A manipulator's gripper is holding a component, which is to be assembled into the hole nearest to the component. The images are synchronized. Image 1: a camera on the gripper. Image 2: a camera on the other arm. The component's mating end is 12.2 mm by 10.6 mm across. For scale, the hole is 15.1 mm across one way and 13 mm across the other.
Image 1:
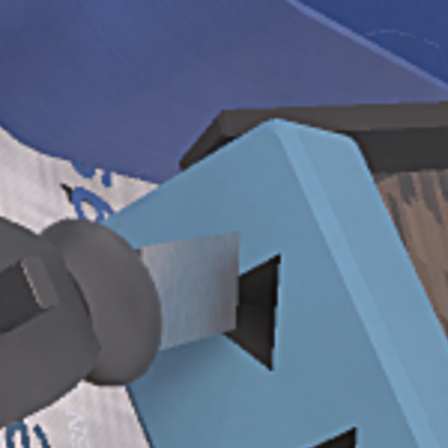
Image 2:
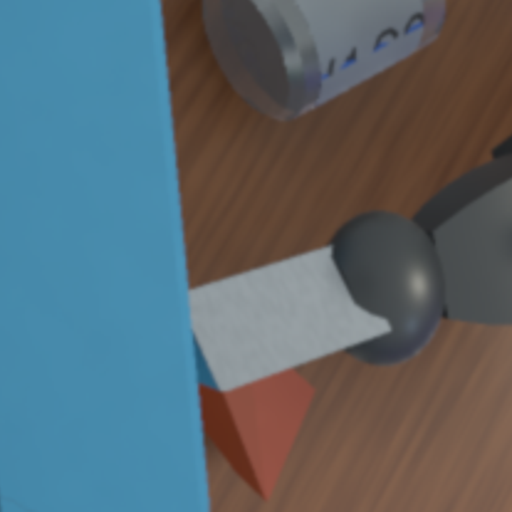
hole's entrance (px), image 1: [245, 310]
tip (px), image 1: [214, 276]
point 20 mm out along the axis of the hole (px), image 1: [166, 310]
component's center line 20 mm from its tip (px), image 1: [128, 295]
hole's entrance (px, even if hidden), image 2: [144, 322]
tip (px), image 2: [190, 354]
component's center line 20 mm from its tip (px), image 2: [334, 304]
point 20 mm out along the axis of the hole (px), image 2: [303, 291]
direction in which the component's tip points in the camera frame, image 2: [-0.84, 0.25, -0.48]
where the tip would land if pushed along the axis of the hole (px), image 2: [149, 362]
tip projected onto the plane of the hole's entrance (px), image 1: [232, 277]

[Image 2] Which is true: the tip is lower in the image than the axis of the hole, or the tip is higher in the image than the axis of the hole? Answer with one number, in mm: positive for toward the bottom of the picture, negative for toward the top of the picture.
4.4

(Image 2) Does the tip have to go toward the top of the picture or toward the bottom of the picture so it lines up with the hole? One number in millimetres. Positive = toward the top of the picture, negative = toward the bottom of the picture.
4.4

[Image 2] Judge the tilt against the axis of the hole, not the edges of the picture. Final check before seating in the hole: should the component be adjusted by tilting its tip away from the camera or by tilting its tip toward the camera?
It should be adjusted by tilting its tip 2° away from the camera.

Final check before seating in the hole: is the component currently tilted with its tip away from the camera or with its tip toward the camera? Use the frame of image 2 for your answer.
It is tilted with its tip 2° toward the camera.

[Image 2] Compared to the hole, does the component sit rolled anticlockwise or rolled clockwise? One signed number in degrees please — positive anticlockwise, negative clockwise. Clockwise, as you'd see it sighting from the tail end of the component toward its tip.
-2

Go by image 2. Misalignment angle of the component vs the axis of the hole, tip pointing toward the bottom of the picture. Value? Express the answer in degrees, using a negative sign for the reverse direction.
6

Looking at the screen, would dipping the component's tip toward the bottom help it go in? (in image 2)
No
